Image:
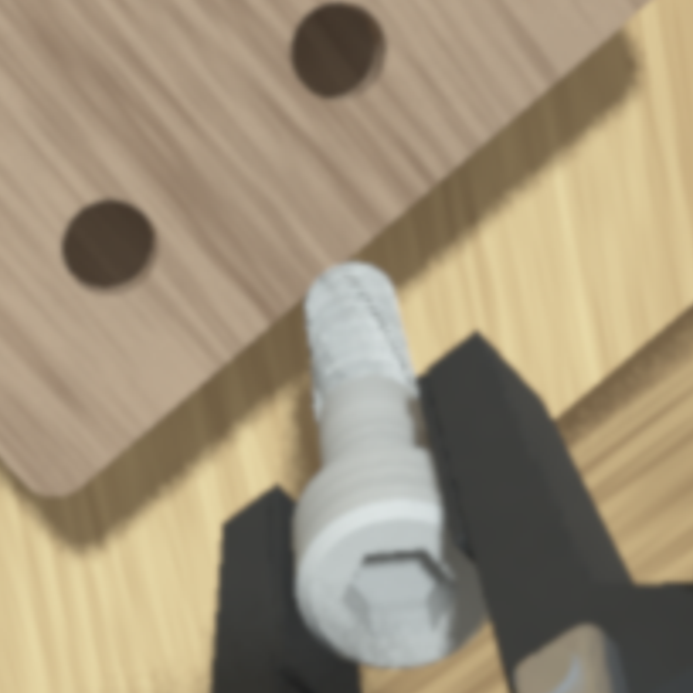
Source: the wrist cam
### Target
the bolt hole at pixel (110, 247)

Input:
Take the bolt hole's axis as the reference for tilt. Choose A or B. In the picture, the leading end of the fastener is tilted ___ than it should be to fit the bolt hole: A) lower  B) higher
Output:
B
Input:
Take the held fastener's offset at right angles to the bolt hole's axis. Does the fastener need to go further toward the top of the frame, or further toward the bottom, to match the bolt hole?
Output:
Further toward the top
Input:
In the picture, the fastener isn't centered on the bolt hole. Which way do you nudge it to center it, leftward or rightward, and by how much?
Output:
Leftward, 31.4 mm
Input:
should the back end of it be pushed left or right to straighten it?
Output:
right
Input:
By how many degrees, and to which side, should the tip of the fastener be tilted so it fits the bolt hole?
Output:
9° to the left
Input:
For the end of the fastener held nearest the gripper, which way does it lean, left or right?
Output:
left
